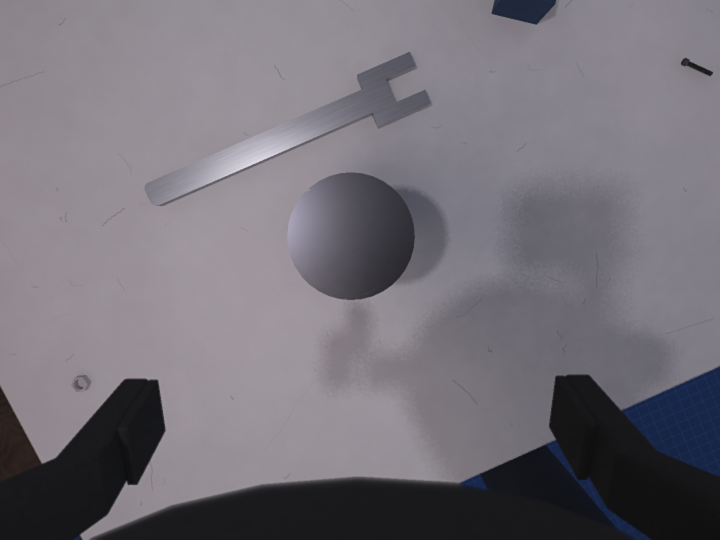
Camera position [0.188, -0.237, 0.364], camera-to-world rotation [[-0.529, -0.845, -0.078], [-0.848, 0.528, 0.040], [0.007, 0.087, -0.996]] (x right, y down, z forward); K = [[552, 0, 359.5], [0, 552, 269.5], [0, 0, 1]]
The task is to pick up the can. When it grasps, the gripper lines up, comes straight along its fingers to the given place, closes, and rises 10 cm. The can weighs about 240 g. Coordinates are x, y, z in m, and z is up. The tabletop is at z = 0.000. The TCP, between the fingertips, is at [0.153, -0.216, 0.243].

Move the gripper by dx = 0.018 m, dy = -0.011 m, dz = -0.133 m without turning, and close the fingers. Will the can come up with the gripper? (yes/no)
yes

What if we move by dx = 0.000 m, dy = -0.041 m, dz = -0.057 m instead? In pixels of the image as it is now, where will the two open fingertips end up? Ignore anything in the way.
[330, 280] and [599, 278]

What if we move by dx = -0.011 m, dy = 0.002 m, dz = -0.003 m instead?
[187, 444] and [563, 440]

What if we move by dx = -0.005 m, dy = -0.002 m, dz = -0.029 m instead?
[213, 382] and [528, 379]

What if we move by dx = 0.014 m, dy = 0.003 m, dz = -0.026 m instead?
[158, 335] and [481, 332]
